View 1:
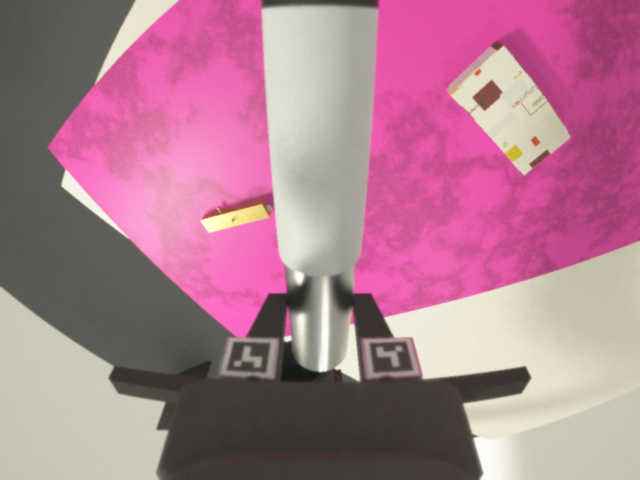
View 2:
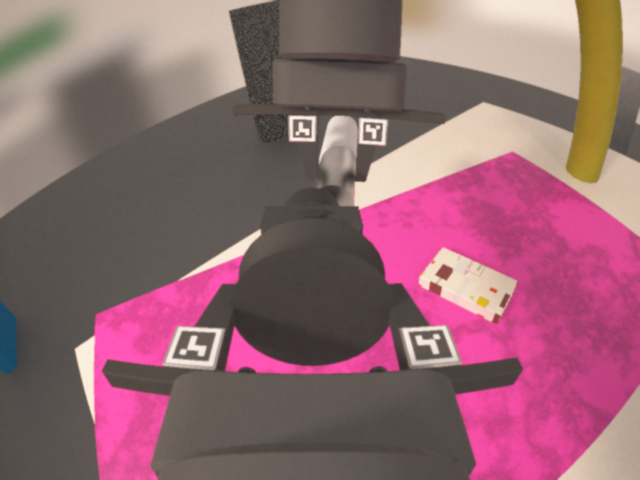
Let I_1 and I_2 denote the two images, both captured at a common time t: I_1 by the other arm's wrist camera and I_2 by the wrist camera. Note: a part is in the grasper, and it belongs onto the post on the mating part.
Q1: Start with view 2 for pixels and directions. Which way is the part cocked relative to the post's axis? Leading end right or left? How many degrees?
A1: Left, 6°
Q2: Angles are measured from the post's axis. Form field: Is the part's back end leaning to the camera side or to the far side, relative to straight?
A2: The back end leans 7° to the camera side.
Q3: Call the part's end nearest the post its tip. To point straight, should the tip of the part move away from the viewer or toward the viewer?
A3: toward
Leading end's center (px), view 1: (297, 362)
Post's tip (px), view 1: (320, 347)
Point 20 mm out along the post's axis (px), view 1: (320, 369)
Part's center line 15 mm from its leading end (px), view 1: (302, 379)
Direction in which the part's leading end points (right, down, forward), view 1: [-0.12, -0.84, -0.53]
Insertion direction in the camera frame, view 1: [0.00, -0.78, -0.62]
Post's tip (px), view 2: (332, 204)
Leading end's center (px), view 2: (311, 213)
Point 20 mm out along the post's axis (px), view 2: (330, 224)
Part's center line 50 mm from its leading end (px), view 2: (311, 269)
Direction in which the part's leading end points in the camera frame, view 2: [-0.02, -0.52, 0.85]
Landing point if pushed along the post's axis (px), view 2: (314, 202)
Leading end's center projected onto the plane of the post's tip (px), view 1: (296, 348)
